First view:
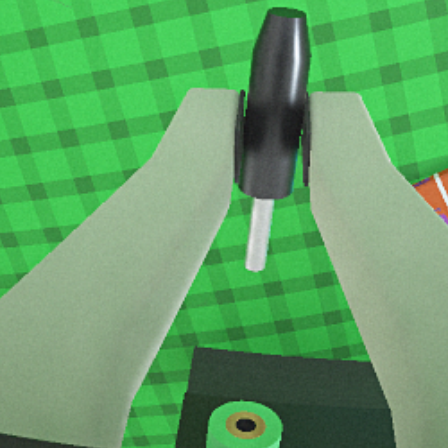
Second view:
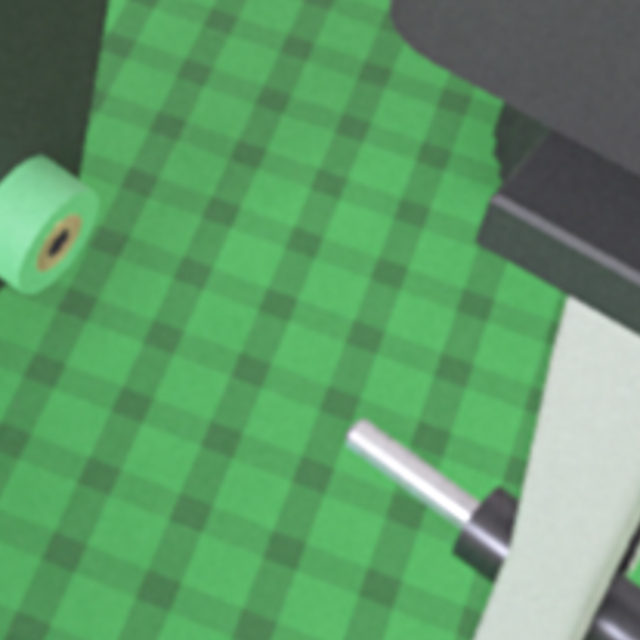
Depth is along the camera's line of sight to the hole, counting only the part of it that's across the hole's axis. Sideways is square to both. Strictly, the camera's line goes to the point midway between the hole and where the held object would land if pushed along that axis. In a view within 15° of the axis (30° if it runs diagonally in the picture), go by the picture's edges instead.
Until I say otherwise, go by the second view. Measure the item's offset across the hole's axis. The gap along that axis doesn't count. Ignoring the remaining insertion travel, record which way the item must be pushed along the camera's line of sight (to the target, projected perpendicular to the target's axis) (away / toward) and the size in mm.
Toward, 1.4 mm
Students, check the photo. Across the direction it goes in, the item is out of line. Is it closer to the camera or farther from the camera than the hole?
Farther
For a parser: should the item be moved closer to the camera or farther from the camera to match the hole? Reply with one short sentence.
It should be moved closer to the camera.
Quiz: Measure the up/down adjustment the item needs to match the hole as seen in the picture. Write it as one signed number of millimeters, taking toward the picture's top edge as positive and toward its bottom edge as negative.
-2.8 mm
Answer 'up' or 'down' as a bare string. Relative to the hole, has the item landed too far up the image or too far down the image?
up
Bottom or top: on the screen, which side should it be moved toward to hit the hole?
bottom
